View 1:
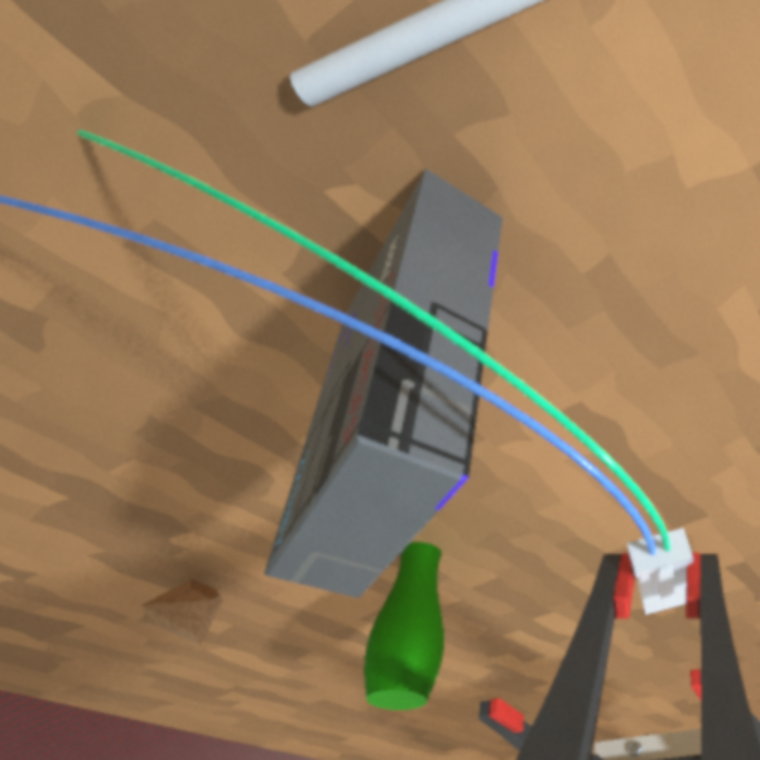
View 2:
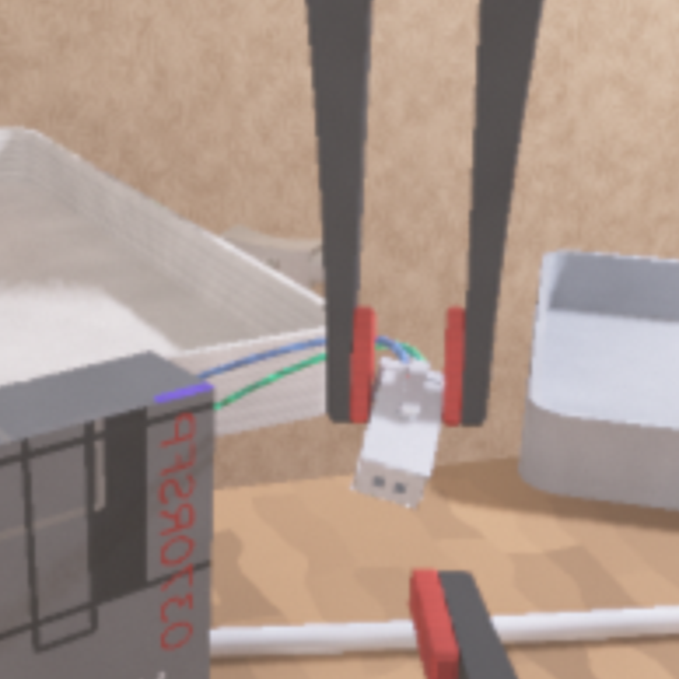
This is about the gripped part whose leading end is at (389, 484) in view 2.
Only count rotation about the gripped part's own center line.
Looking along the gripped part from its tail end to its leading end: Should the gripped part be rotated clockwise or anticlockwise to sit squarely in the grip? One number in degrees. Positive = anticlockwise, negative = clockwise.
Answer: -17
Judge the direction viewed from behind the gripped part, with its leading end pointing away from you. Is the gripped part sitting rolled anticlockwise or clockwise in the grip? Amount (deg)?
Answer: 17 degrees anticlockwise
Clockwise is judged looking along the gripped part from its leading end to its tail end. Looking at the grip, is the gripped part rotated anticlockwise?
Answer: no
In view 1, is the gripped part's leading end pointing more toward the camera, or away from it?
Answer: away
